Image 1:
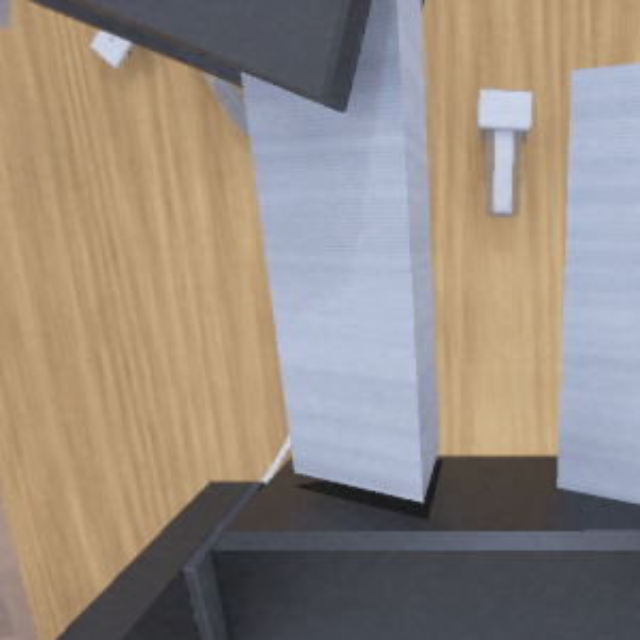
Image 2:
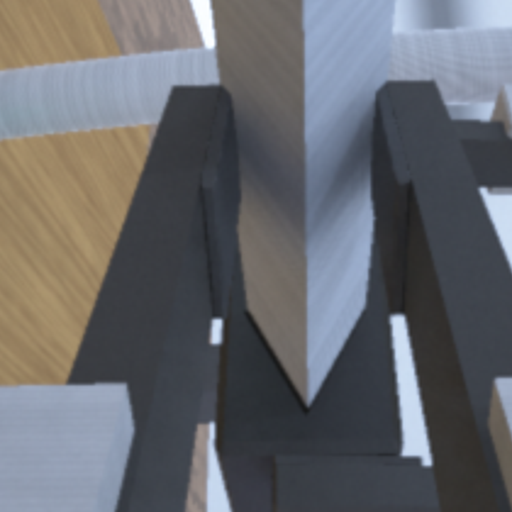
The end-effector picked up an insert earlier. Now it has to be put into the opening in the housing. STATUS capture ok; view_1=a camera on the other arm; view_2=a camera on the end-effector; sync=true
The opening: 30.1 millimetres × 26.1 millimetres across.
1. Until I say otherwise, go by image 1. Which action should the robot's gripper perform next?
It's lined up and straight, so guide it straight in.
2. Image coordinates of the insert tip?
(386, 472)
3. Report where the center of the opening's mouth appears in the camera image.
(388, 486)
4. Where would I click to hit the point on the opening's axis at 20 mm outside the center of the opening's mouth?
(380, 376)
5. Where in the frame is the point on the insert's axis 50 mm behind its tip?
(362, 155)
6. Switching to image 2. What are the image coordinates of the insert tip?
(306, 338)
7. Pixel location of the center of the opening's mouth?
(304, 343)
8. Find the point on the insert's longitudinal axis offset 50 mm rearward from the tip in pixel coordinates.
(305, 211)
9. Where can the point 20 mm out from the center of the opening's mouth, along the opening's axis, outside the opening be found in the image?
(304, 300)
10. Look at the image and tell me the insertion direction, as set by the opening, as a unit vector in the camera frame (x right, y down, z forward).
[0.02, 0.68, 0.73]
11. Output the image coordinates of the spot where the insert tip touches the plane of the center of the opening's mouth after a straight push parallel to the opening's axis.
(306, 344)
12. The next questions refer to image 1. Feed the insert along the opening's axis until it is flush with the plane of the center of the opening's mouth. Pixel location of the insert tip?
(387, 487)
